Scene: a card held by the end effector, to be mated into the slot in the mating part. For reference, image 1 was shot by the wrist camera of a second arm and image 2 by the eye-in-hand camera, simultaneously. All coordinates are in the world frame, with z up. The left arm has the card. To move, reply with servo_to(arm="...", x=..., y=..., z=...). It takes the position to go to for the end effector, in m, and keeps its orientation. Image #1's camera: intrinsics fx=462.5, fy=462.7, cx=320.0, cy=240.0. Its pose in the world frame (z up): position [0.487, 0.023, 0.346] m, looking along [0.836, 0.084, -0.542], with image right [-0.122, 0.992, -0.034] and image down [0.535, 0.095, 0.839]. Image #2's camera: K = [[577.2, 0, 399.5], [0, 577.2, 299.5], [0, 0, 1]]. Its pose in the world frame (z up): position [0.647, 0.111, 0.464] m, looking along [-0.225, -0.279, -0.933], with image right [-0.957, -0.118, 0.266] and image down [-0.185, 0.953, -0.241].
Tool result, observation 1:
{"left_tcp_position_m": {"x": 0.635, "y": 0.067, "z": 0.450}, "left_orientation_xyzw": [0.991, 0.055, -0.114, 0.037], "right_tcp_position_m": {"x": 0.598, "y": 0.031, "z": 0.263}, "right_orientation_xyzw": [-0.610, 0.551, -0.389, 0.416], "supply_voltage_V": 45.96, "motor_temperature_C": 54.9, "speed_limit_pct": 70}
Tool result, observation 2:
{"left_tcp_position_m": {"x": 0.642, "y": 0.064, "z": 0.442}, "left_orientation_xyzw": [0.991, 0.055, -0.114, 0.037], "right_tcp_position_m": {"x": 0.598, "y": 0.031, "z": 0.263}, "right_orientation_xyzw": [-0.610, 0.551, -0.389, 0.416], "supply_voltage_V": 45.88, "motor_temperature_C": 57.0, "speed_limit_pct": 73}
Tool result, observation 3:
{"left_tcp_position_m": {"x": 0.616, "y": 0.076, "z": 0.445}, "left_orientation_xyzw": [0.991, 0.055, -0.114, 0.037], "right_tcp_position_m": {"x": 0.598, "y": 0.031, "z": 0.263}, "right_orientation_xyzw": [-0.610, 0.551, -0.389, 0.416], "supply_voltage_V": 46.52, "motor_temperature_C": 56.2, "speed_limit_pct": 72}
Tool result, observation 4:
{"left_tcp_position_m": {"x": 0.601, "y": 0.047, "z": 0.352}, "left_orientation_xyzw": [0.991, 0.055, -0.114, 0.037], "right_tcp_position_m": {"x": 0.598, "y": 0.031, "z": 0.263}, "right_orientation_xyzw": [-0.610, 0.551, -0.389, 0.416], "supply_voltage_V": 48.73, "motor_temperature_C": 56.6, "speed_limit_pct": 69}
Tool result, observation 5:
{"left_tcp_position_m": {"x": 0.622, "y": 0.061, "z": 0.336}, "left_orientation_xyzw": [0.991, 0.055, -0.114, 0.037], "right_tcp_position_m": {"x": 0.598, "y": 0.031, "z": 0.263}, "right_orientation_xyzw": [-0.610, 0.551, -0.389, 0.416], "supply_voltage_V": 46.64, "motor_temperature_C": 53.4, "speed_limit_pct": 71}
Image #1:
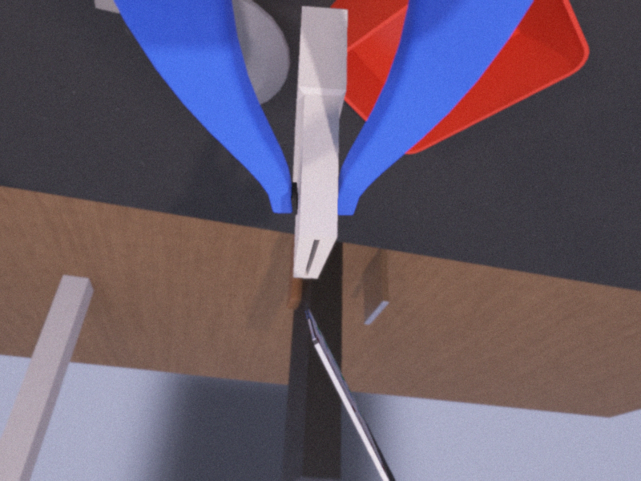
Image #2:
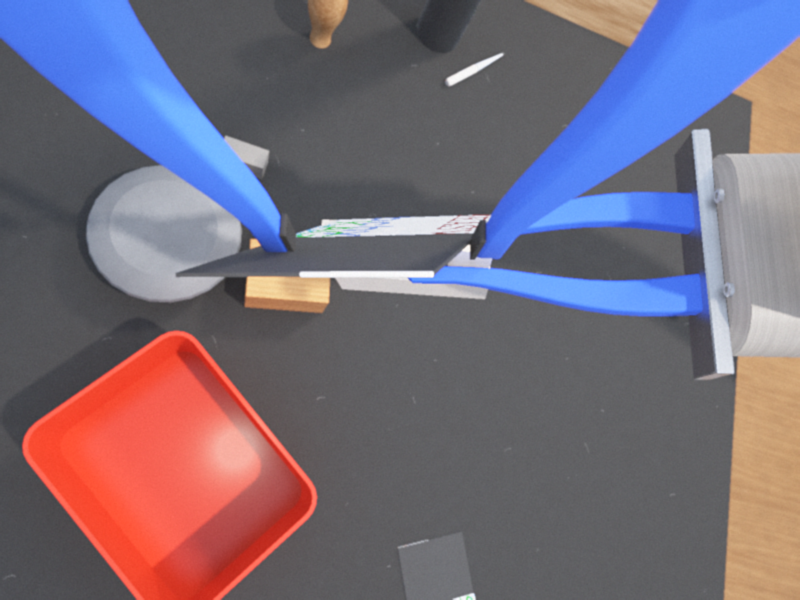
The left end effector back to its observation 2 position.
servo_to(arm="left", x=0.642, y=0.064, z=0.442)
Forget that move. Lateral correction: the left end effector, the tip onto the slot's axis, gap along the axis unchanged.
servo_to(arm="left", x=0.626, y=0.061, z=0.335)
